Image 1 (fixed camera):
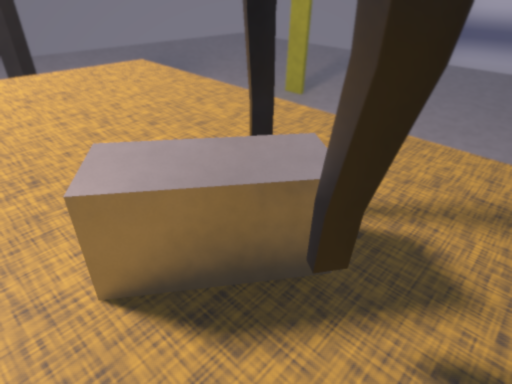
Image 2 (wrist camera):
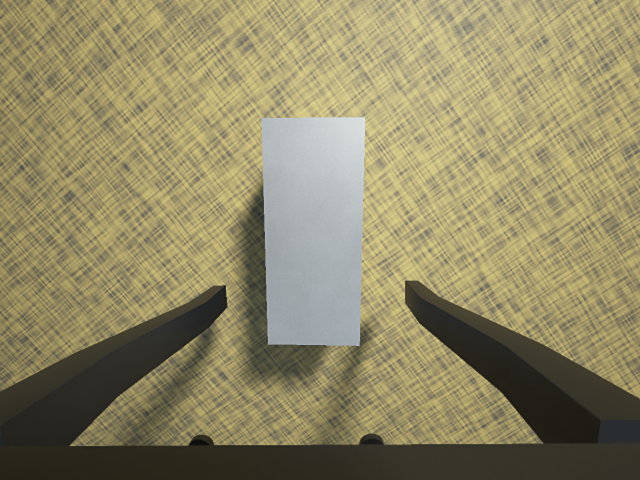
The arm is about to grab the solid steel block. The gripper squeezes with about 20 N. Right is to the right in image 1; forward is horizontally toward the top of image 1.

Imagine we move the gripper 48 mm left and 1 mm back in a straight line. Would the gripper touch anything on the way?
No
